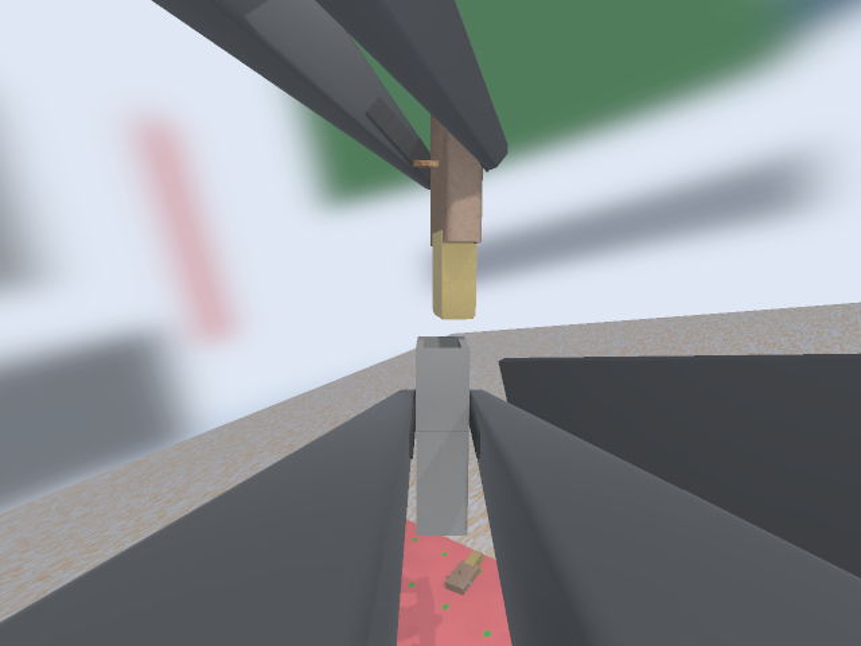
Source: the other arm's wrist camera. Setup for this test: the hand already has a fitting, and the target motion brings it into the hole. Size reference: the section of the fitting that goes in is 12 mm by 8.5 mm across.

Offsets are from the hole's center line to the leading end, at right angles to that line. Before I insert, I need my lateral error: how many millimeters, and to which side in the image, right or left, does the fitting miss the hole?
2.8 mm, right
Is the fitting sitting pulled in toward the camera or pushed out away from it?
Pushed out away from the camera, 6.2 mm.
